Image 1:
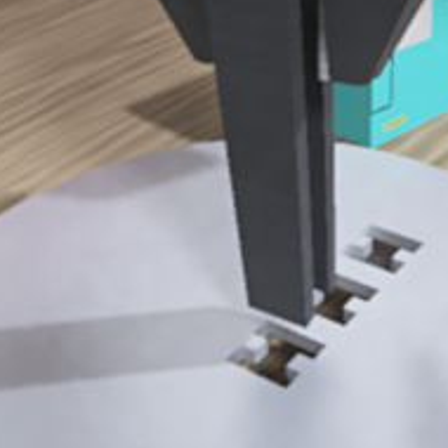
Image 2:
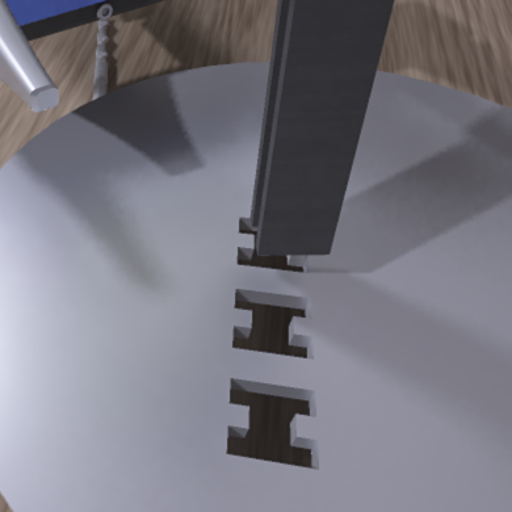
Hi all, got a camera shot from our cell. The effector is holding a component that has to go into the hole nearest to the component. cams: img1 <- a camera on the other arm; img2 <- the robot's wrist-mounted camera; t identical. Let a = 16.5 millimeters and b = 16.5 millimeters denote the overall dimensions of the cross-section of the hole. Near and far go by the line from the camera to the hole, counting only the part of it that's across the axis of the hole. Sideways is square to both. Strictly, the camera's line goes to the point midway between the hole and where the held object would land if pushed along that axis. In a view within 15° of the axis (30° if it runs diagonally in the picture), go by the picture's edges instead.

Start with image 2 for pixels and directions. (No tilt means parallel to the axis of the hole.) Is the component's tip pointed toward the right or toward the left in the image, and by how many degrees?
Toward the right, 7°
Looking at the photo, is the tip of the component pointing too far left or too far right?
It's pointing too far right.
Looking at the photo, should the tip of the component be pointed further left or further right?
It should be pointed further left.
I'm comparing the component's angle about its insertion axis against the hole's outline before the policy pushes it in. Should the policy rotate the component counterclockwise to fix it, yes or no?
No.
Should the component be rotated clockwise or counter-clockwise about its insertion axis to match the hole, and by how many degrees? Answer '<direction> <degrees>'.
clockwise 6
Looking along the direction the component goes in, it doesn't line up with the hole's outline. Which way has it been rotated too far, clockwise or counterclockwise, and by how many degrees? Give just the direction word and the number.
counterclockwise 6
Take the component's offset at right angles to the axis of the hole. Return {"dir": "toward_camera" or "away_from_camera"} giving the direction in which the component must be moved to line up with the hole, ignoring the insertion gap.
{"dir": "away_from_camera"}
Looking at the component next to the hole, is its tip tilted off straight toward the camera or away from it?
Its tip is tilted off toward the camera.
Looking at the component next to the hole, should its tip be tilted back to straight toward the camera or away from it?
Its tip should be tilted back away from the camera.
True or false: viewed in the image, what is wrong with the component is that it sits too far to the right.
True
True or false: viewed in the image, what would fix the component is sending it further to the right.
False
